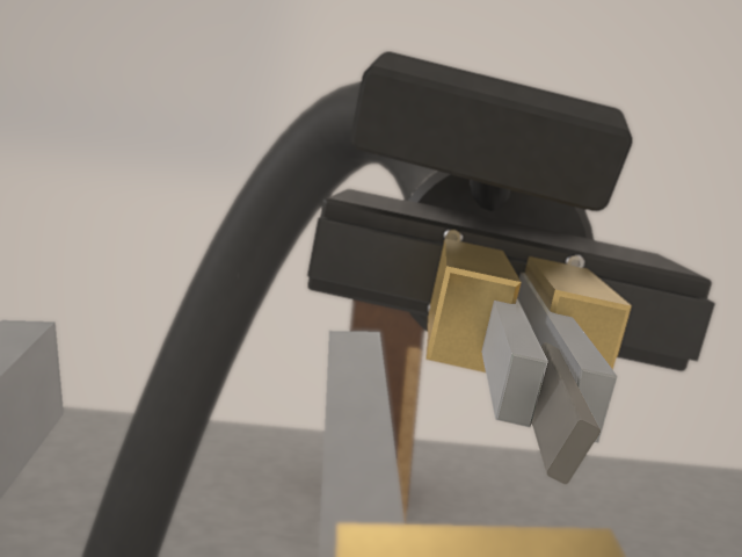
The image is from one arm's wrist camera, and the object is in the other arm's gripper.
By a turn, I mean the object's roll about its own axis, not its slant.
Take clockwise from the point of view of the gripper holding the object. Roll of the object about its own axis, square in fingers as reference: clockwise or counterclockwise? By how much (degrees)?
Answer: counterclockwise, 15 deg
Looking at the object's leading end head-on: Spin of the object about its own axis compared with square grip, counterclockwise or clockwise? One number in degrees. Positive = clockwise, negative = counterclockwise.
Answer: +15
